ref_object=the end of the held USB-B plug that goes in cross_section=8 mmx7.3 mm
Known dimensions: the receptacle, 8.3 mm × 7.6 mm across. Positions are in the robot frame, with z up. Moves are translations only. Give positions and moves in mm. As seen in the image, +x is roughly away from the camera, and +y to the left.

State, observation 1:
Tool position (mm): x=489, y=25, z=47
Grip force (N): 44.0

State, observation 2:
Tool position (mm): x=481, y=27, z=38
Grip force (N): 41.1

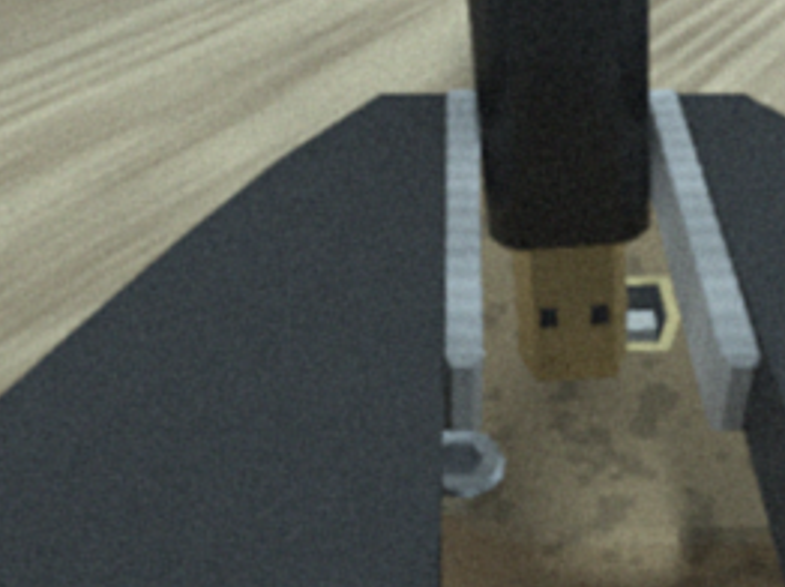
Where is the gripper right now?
x=481, y=27, z=38

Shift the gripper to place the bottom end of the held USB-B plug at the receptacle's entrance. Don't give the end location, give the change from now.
x=10, y=-3, z=-4

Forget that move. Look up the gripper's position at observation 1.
x=489, y=25, z=47

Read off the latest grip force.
41.1 N
